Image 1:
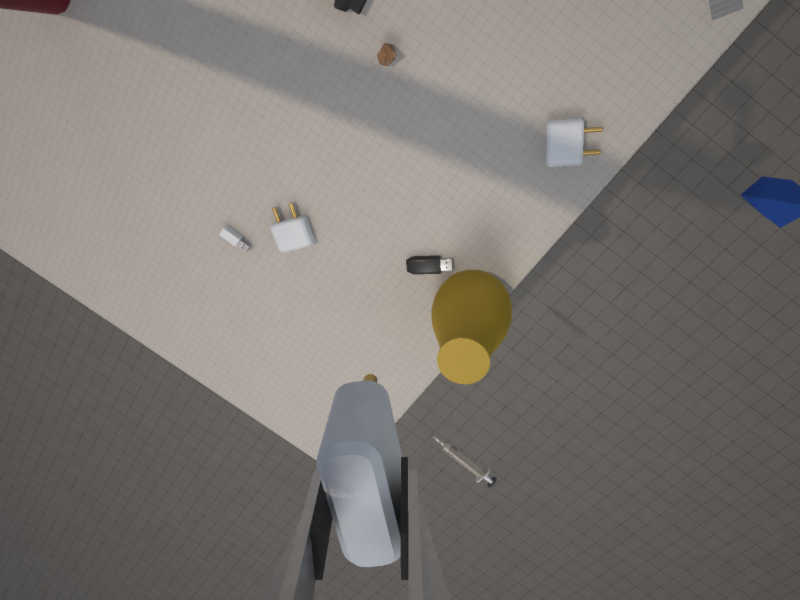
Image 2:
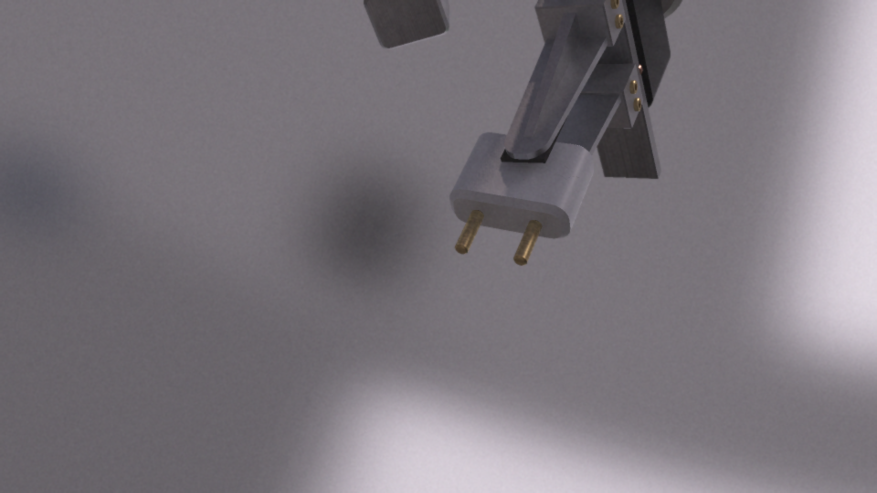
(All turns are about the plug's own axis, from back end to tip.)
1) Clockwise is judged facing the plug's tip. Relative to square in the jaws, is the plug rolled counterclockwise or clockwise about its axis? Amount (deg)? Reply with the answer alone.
10 degrees clockwise
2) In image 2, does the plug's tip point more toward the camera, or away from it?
Toward
